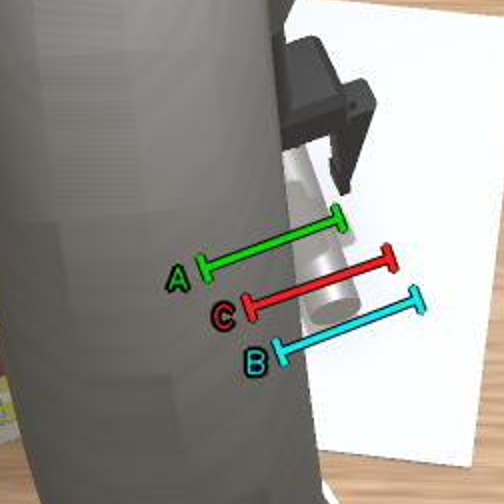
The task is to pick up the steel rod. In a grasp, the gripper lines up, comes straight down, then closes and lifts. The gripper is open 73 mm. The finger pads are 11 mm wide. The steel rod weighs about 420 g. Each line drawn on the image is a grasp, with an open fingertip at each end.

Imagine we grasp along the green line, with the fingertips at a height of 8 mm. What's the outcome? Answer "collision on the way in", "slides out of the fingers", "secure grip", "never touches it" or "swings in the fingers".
secure grip
